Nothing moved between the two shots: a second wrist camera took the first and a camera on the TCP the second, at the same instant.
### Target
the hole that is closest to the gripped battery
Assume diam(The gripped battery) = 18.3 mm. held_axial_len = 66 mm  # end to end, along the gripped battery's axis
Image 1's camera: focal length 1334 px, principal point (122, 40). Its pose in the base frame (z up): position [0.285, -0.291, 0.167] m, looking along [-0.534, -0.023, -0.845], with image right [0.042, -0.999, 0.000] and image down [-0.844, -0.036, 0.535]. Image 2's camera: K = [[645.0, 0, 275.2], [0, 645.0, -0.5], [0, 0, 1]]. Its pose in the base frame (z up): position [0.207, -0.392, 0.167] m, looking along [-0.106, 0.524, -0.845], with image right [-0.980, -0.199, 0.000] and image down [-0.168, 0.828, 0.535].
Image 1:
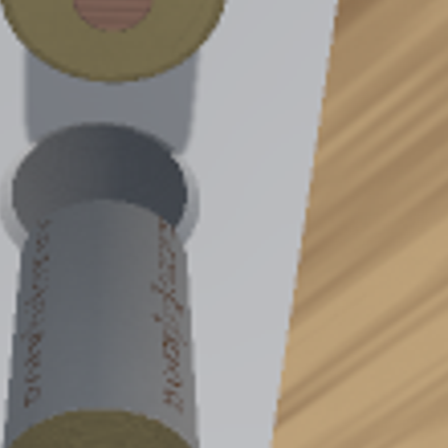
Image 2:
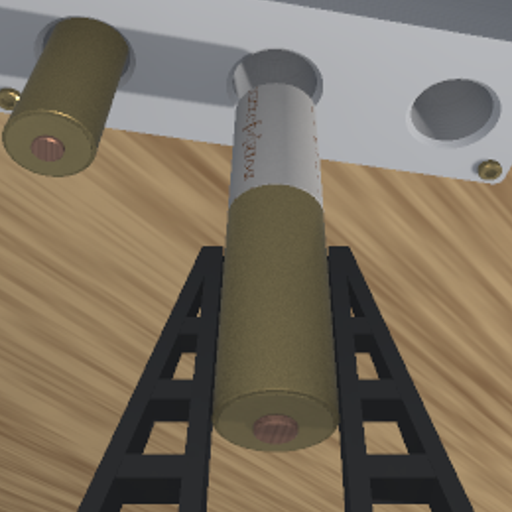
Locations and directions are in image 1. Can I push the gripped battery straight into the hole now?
Yes. It's lined up and straight, so slide it straight in.
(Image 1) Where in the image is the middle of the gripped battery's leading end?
(103, 263)
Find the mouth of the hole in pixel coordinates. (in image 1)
(99, 204)
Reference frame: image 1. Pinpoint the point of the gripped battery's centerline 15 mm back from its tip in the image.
(102, 364)
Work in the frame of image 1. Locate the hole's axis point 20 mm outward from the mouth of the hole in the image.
(96, 328)
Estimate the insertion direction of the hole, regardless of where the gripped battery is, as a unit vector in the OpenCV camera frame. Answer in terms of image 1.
[0.00, -0.53, 0.84]
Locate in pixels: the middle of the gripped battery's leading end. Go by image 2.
(275, 113)
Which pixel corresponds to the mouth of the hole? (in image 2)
(274, 87)
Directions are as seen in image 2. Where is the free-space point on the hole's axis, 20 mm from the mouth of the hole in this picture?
(274, 147)
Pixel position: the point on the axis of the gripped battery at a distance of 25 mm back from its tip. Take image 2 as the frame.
(275, 200)
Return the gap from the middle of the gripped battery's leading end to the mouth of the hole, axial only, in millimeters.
10
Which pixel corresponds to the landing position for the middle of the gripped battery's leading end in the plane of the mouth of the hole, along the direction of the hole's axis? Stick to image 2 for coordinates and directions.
(275, 85)
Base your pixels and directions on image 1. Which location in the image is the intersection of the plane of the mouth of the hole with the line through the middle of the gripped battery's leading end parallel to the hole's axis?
(104, 205)
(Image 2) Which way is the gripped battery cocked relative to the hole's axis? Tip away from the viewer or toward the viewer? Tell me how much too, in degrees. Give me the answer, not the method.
0.0°
